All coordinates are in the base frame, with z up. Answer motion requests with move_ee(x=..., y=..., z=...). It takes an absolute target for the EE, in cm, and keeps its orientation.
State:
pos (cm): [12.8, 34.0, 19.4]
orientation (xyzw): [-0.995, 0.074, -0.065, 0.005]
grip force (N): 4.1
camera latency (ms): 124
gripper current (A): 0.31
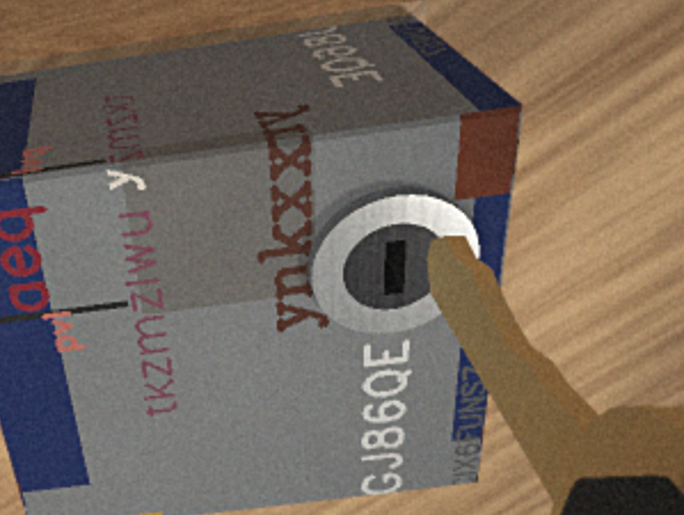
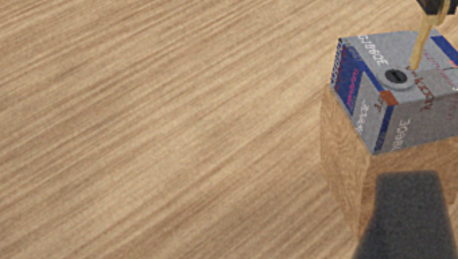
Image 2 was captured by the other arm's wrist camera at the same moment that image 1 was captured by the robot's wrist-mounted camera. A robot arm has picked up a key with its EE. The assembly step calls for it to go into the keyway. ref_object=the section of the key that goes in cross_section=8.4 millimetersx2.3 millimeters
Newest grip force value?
4.1 N
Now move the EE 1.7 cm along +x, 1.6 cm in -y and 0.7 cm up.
move_ee(x=14.5, y=32.4, z=20.1)
